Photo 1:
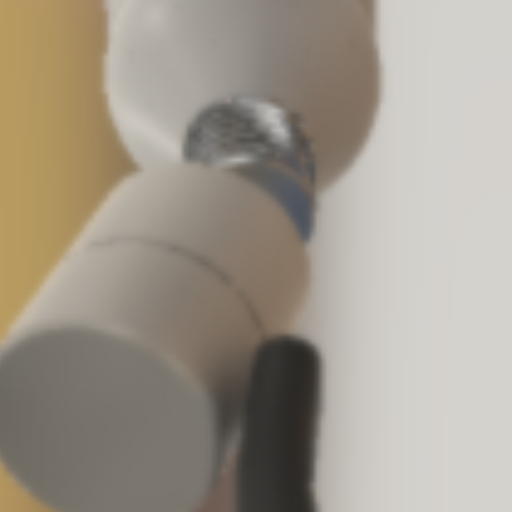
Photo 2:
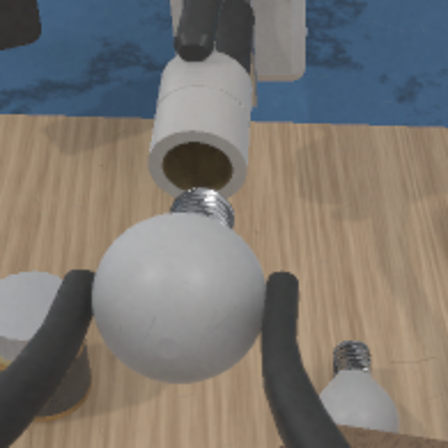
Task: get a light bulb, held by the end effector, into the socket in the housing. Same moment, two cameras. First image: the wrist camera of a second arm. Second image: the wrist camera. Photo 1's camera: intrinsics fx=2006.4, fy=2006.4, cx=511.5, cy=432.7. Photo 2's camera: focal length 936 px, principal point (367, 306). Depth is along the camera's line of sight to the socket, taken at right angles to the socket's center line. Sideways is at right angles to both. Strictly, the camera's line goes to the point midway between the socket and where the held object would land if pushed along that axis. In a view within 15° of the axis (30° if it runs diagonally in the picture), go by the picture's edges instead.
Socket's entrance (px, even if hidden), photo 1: (201, 264)
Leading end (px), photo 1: (250, 216)
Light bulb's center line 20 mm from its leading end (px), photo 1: (246, 127)
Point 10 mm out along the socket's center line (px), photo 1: (231, 215)
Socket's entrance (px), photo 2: (197, 168)
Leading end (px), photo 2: (202, 215)
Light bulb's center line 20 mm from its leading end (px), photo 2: (190, 264)
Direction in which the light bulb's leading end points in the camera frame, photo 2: [-0.02, -0.56, 0.83]
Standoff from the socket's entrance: 13.8 mm
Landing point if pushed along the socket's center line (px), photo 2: (207, 171)
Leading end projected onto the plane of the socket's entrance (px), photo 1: (210, 283)
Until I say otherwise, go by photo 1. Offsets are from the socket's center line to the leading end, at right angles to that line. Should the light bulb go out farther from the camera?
No
